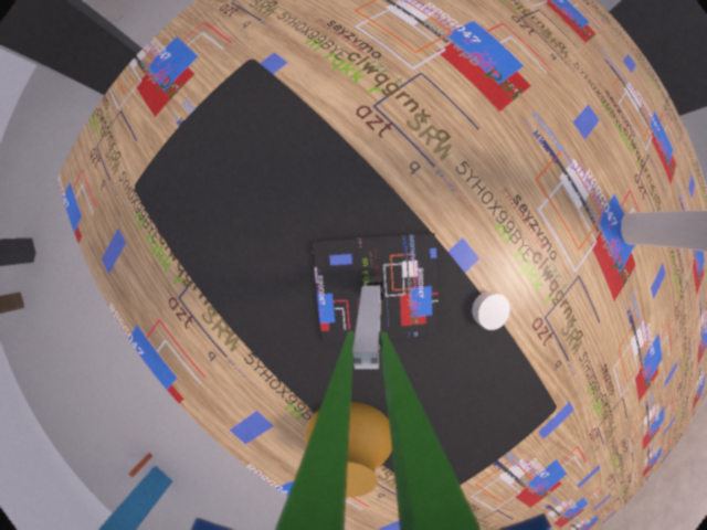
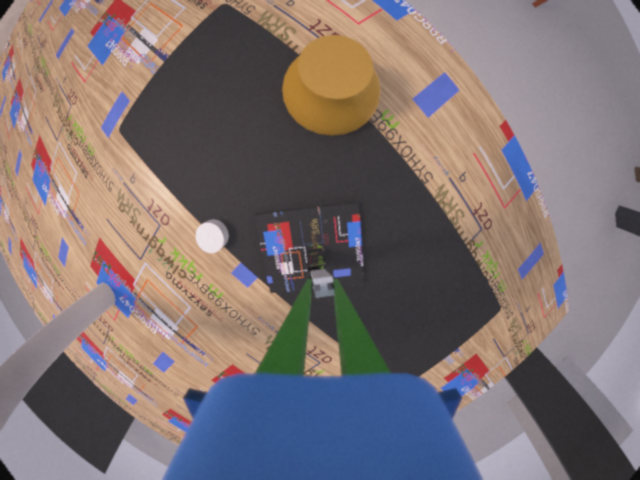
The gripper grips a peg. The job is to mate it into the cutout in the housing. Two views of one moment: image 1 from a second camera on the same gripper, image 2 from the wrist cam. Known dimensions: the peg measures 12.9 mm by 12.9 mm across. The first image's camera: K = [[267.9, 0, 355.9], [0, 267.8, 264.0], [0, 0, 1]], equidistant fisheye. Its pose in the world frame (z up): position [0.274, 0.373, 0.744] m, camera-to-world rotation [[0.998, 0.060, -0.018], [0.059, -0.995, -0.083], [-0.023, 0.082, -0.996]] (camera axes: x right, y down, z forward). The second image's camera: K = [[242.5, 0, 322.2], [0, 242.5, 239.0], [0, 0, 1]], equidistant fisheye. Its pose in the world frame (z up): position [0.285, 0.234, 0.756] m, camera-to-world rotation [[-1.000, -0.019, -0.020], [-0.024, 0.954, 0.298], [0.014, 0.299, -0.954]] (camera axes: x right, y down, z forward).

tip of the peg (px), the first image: (371, 293)
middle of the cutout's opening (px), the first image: (375, 290)
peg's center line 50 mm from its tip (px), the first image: (367, 336)
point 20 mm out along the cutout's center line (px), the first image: (376, 295)
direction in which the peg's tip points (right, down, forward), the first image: [0.09, -0.42, 0.90]
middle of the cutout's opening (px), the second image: (315, 272)
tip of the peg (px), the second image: (318, 276)
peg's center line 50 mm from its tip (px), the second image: (321, 283)
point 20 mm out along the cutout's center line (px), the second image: (315, 281)
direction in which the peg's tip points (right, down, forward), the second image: [-0.07, 0.05, 1.00]
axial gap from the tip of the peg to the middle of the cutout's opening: 10 mm
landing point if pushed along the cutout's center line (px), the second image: (318, 272)
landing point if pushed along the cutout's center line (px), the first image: (371, 290)
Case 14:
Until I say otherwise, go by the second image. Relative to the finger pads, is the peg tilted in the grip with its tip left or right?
left
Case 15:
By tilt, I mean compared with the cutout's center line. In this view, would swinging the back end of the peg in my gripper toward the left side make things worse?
No
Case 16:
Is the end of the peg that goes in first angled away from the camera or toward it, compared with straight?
away
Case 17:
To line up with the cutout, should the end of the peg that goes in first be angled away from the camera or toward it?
toward
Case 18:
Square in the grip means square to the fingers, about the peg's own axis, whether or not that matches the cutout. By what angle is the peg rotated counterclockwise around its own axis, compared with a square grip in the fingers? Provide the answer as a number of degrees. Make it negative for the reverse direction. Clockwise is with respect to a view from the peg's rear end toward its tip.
7
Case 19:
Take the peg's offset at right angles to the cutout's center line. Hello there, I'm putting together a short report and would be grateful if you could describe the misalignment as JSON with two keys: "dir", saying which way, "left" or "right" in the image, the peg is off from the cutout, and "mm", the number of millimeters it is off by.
{"dir": "right", "mm": 3}
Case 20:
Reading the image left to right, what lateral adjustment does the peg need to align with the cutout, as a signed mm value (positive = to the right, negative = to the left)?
-3 mm
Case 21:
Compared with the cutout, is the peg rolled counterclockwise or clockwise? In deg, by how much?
0°
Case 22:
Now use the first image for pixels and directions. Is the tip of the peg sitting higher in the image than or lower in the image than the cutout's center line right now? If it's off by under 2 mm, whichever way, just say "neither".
neither
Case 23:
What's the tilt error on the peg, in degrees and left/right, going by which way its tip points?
4° right
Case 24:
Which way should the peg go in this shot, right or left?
It should go right.
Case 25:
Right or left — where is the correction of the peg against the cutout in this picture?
Right
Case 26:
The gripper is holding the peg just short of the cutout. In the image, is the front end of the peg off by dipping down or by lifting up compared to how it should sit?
up
